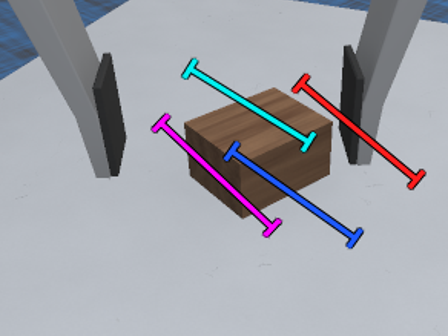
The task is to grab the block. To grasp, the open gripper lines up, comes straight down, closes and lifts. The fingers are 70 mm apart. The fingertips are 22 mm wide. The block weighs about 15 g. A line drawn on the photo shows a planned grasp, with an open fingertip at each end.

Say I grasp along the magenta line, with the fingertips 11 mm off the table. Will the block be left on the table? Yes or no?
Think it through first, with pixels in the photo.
Open fingertips: (160, 123) and (272, 227)
Way in: clear.
The fingers overlap it by 11 mm from their tips.
Width at the pads: 30 mm
Once gripped, the pads press on it head-on.
Weight: about 15 g
Center of mass: (259, 149), 16 mm horizontally from the middle of where it's gripped
The pads can hold that.
Answer: No
